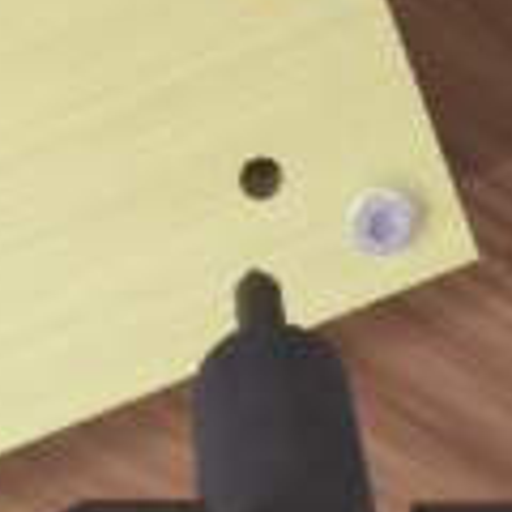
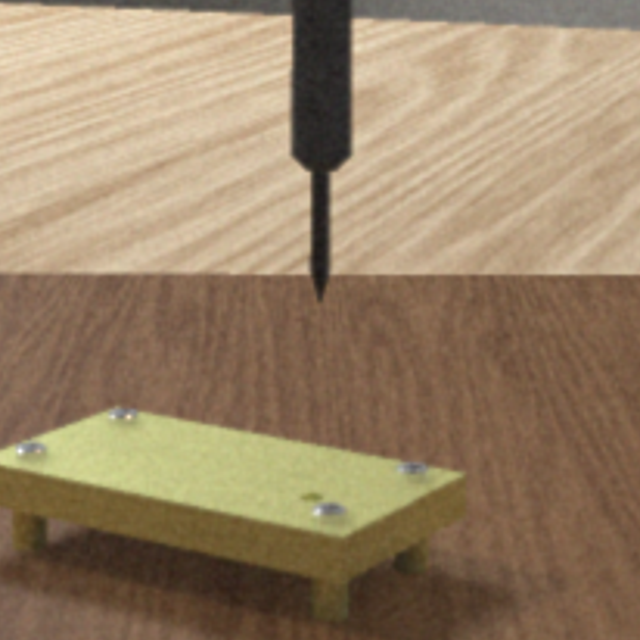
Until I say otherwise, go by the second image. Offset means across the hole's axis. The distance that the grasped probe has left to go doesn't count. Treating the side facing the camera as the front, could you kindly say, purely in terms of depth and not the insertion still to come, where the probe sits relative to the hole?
Behind it
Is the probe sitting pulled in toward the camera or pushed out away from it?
Pushed out away from the camera, 2.6 mm.
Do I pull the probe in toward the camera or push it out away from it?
Pull it in toward the camera, 2.6 mm.
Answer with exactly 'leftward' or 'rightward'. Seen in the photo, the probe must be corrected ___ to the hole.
leftward
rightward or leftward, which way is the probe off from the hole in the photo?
rightward
